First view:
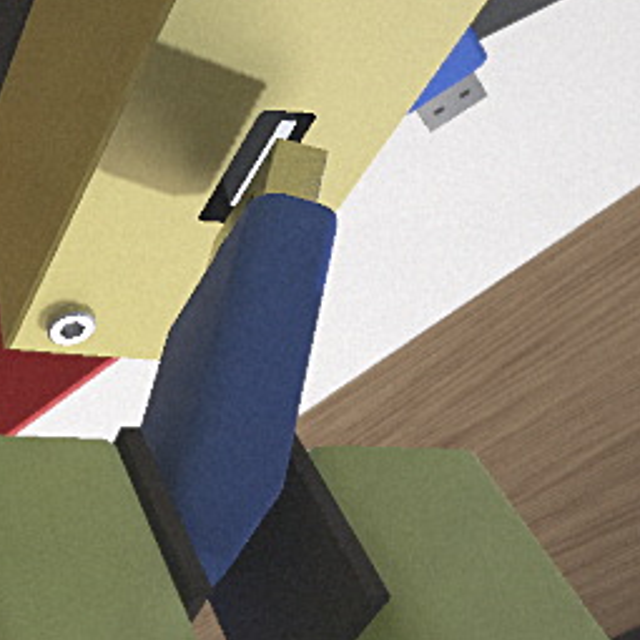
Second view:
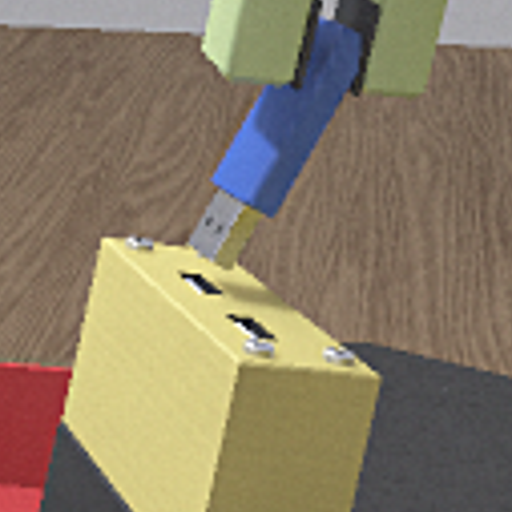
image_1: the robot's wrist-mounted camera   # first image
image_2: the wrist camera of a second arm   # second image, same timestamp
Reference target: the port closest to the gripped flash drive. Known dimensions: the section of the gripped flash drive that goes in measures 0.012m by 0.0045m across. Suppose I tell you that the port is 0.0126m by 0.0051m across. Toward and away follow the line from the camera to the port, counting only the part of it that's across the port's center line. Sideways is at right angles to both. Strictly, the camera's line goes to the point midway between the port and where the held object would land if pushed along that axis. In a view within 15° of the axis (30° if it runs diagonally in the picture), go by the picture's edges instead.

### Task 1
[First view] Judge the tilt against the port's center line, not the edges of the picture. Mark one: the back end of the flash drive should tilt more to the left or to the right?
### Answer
right
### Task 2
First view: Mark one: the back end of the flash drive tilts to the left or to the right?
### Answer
left
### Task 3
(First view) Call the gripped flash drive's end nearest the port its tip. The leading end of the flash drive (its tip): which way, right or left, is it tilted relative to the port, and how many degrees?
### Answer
Right, 16.1°
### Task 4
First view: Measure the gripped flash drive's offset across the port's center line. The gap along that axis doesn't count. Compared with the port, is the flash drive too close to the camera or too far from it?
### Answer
Too close
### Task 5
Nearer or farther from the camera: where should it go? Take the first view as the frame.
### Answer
farther
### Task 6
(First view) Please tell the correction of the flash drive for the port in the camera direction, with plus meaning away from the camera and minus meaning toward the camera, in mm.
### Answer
+1 mm
